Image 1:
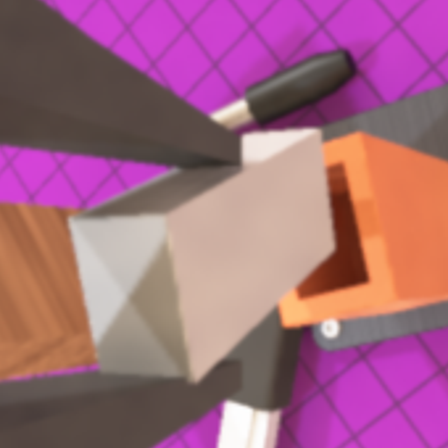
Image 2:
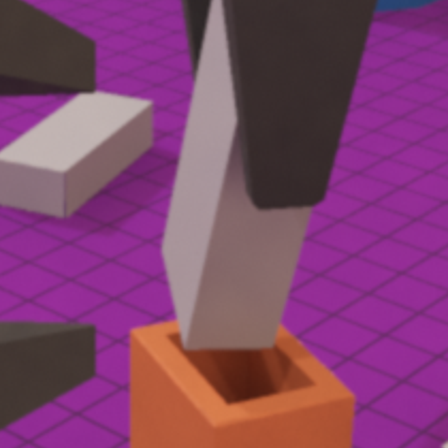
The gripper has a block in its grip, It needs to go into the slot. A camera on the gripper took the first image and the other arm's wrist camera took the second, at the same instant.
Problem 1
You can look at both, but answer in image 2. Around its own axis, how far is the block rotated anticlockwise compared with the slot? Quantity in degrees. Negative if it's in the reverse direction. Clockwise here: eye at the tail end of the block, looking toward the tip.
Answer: -13
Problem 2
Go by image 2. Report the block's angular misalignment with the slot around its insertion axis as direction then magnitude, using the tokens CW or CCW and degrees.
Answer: CW 13
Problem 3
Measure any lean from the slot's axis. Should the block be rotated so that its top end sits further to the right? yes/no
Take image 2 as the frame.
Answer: no
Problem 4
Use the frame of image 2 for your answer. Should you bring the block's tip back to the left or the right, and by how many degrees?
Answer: The right, 8°
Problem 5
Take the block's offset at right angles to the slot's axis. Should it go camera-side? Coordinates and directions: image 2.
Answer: Yes.
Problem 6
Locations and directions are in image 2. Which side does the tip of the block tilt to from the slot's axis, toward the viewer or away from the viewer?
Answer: Away
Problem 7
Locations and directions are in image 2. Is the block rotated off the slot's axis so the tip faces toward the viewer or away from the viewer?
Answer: Away
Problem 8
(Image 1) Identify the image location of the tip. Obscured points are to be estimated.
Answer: [291, 191]
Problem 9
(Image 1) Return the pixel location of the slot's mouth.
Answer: [320, 231]
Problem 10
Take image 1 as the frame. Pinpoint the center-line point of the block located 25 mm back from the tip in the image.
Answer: [229, 234]
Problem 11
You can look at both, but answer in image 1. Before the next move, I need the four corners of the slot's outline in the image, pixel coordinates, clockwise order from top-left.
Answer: [272, 183], [343, 160], [370, 283], [297, 300]
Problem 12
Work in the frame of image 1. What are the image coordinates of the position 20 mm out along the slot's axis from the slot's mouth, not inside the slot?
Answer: [265, 227]
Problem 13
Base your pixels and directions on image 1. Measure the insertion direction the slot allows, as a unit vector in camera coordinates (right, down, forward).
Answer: [0.47, 0.00, 0.88]
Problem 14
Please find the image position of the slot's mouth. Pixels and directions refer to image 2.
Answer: [239, 359]
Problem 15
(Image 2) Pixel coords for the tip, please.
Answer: [215, 298]
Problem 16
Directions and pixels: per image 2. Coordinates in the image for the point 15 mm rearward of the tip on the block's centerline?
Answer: [233, 223]
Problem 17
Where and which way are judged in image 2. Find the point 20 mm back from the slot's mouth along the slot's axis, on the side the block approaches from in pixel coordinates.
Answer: [243, 233]
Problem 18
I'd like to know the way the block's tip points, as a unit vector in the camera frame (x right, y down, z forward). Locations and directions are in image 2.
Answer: [-0.14, 0.73, 0.67]
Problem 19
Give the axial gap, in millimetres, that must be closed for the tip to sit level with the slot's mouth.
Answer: 7 mm
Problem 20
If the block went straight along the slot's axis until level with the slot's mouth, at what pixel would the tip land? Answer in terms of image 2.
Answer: [214, 338]
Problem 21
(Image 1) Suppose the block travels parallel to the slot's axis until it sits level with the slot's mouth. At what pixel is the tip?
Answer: [308, 194]
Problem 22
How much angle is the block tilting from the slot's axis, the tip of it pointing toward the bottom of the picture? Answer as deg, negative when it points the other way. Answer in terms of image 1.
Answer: -17
